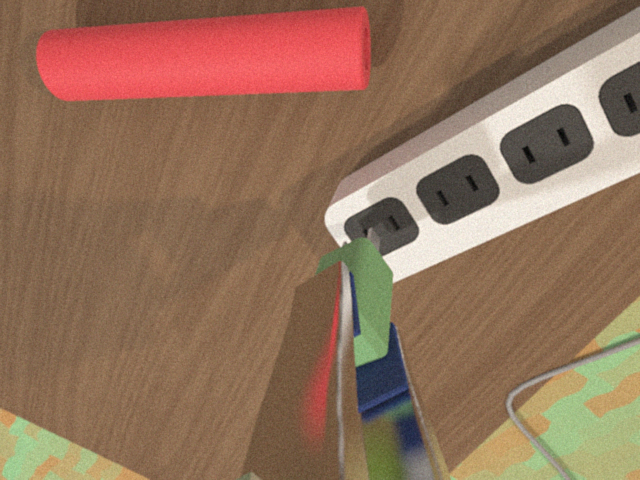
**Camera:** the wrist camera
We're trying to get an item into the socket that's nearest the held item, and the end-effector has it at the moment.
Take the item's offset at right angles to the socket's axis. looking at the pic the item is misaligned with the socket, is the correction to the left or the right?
to the right
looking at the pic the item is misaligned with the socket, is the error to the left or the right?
to the left
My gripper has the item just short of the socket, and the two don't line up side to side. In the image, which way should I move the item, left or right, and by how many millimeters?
Right, 6.8 mm
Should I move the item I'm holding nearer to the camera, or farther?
I should move it nearer.
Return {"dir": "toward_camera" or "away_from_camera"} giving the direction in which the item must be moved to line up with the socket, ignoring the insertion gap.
{"dir": "toward_camera"}
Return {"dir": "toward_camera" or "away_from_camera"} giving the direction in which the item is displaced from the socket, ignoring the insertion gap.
{"dir": "away_from_camera"}
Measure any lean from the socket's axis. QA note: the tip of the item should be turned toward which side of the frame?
Right
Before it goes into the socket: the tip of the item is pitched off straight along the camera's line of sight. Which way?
Toward the lens
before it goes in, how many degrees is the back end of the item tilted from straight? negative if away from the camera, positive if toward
-3°
